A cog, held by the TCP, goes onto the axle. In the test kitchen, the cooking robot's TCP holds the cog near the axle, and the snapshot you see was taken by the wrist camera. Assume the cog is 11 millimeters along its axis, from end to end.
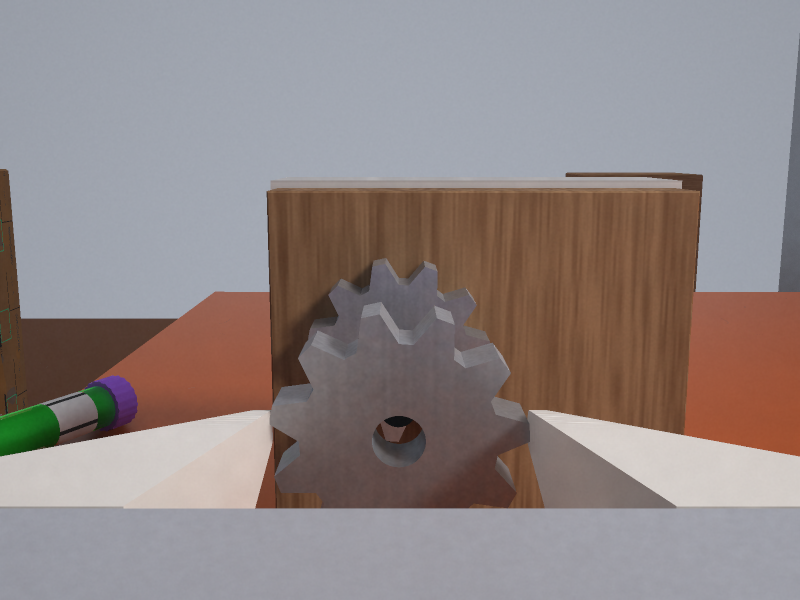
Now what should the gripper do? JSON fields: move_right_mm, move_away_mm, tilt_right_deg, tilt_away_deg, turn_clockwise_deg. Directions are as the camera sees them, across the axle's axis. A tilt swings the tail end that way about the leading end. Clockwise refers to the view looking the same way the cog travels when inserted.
{"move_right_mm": -0.1, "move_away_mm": -0.2, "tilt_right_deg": 0, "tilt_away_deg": 0, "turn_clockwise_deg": 0}
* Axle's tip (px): x=398, y=409
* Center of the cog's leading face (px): x=399, y=420
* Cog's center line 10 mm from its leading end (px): x=398, y=438
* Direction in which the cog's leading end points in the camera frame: [0.00, -0.18, 0.98]
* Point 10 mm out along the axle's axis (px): x=398, y=427
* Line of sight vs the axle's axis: 18°

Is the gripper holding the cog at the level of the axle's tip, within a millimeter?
No
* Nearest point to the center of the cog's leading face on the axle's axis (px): x=398, y=418
